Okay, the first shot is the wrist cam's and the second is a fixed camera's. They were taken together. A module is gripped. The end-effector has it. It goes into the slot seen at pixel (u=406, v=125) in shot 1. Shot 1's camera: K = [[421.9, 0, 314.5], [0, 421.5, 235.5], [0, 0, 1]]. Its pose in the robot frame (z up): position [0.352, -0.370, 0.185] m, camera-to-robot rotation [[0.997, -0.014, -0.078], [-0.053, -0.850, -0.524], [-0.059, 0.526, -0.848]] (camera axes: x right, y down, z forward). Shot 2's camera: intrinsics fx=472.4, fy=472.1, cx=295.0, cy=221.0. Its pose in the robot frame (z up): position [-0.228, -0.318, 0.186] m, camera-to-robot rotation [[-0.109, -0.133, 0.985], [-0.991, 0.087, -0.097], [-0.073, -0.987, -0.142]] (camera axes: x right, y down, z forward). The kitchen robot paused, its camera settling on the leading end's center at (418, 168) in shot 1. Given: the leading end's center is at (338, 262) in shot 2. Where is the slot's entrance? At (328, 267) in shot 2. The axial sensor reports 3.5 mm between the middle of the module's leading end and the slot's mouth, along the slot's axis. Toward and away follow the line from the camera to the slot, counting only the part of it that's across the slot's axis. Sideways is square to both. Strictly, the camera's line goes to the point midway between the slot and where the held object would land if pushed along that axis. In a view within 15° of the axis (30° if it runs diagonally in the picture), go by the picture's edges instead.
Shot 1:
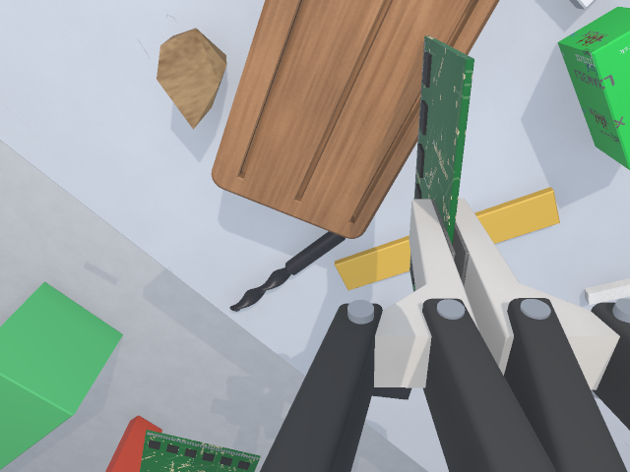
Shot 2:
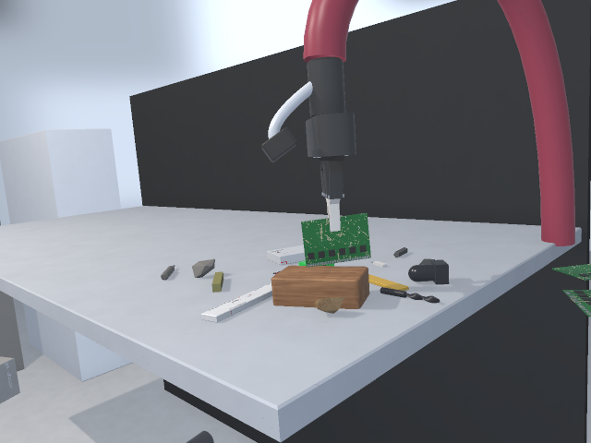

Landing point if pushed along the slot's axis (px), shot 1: (416, 164)
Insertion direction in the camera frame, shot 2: [0.07, 0.99, 0.14]
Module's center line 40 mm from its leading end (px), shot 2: (335, 233)
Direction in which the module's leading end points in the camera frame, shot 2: [0.12, 0.98, 0.18]
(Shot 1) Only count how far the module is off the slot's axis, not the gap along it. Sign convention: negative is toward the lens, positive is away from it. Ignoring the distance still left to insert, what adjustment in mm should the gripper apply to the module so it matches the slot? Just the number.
-15.7
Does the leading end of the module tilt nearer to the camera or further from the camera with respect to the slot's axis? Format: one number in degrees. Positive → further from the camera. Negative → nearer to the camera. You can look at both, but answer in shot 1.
+3
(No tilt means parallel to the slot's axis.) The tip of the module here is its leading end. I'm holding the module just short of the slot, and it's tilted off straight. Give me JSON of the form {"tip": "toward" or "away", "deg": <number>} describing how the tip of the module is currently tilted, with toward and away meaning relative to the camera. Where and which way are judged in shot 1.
{"tip": "away", "deg": 3}
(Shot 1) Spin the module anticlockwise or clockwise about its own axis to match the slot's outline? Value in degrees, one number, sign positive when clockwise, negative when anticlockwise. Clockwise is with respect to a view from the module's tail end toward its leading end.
+26
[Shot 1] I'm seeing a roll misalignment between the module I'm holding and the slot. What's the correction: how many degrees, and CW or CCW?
26° CW
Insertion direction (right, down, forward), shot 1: [0.06, -0.53, 0.85]
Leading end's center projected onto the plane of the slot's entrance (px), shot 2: (339, 265)
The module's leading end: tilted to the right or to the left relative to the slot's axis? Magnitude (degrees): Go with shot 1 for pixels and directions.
Right, 1 deg
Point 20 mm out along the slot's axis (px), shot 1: (414, 144)
